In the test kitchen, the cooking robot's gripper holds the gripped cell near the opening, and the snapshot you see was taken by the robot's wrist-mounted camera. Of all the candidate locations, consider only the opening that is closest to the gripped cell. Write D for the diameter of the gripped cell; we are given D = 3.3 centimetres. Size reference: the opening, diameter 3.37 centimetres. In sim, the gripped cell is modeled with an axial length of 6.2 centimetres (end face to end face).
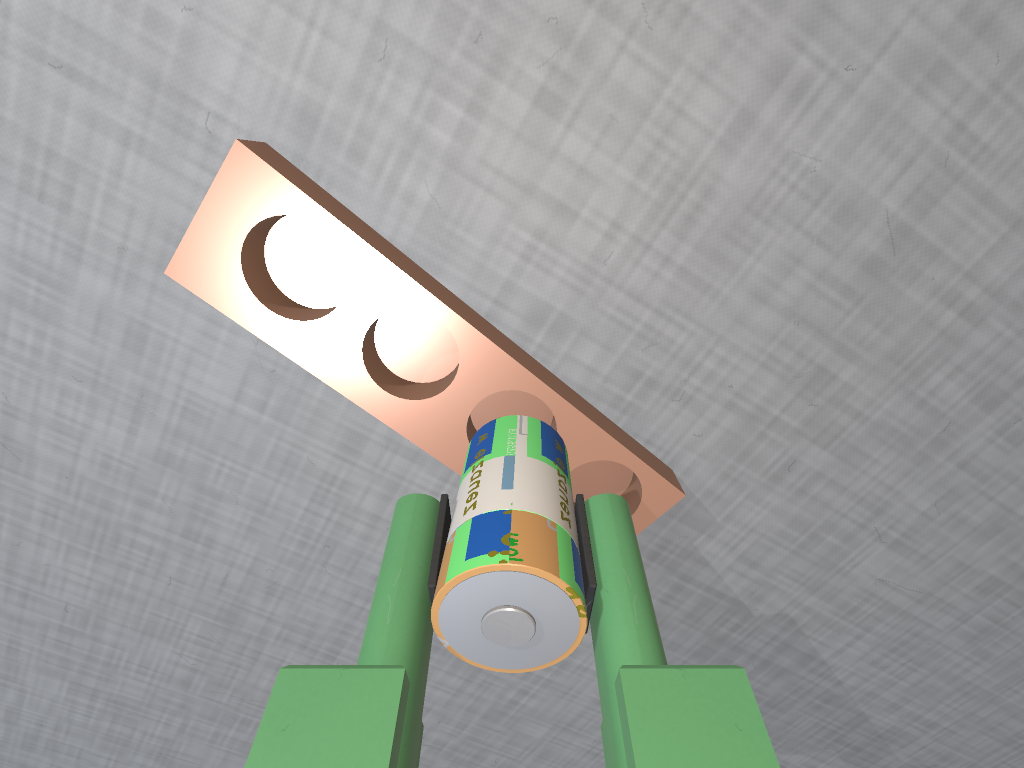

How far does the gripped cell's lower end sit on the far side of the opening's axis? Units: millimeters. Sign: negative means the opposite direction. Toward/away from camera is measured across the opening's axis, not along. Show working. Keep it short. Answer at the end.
Tip at (517, 458), opening at (511, 431)
Gap along the axis ≈ 22.0 mm
Pushed straight in, it lands at (517, 425)
Its miss has a component of 5.4 px towards the camera
Scale that way ≈ 2.35 px/mm
Offset = 5.4 / 2.35 = 2.3 mm
Final answer: -2.3

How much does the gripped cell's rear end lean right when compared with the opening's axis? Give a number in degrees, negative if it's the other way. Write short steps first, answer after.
Tip at (517, 458)
50 mm back along its center line: (510, 581)
If it were straight, that would be at (518, 579)
The difference has a component of 7.4 px left
At about 4.33 px/mm, that's 7.4 / 4.33 = 1.7 mm
Its rear end leans asin(1.7 / 50) = 2° that way, so its tip points right
Final answer: -2
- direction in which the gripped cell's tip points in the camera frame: [0.04, -0.42, 0.91]
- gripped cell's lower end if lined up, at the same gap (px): (511, 464)
